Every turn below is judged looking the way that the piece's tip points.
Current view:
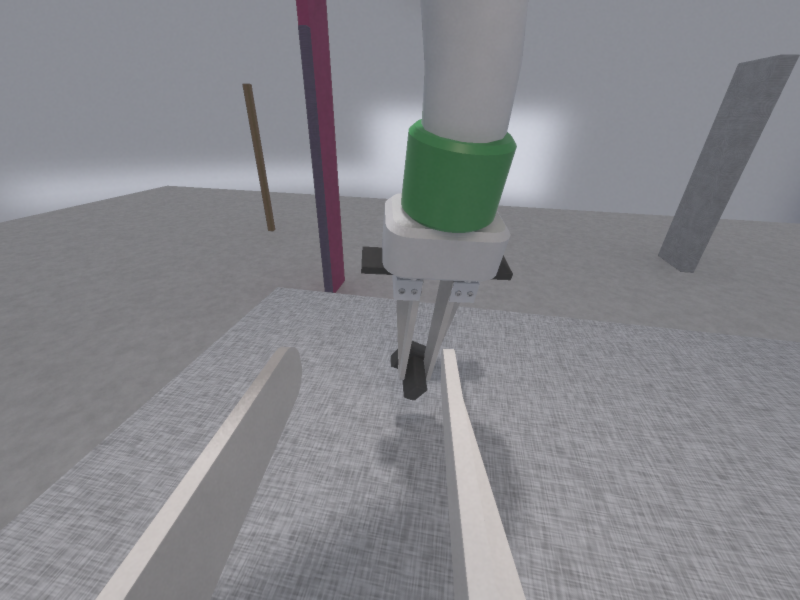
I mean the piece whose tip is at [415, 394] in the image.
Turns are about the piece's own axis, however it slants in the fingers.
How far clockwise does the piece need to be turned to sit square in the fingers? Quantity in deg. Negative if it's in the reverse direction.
+27.4
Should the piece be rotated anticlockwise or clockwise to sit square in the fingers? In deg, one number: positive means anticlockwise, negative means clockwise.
-27.4
